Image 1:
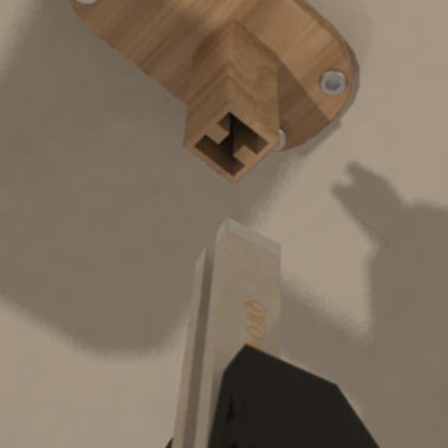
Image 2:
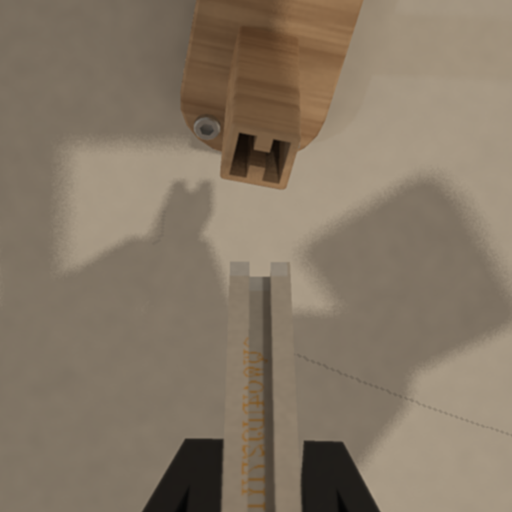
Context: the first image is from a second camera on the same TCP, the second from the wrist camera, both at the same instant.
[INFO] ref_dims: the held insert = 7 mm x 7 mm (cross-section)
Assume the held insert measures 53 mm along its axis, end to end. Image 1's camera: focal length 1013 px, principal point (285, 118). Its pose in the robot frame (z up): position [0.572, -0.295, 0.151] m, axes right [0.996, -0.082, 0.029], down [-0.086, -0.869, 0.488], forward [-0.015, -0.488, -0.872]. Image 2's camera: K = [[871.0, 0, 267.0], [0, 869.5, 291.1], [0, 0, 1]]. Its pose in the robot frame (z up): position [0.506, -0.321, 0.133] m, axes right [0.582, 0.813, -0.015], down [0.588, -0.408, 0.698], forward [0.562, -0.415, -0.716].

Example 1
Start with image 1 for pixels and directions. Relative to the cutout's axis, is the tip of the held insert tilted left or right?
Right
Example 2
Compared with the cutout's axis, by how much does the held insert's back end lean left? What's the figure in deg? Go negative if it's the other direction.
2
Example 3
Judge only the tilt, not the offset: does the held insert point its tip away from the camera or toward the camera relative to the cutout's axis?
Away
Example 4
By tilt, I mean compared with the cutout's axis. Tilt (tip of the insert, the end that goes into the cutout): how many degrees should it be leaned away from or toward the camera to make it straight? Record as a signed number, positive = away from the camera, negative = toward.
-3°
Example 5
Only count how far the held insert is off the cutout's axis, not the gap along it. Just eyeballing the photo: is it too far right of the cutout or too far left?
It's too far right.
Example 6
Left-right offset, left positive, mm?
-1.2 mm
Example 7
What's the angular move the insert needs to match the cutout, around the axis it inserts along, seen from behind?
12 degrees clockwise
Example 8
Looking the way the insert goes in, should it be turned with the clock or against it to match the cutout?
With it
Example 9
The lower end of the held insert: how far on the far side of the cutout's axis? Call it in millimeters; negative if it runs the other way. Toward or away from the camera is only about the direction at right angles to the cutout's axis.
0.1
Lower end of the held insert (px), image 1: (238, 251)
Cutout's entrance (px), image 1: (231, 144)
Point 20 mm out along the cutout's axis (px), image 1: (228, 231)
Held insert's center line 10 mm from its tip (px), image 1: (234, 304)
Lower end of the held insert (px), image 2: (259, 282)
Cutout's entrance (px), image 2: (259, 158)
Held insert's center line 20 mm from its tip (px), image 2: (260, 409)
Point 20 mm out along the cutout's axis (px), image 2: (256, 255)
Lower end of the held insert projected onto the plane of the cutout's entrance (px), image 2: (263, 165)
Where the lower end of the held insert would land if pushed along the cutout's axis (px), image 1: (240, 145)
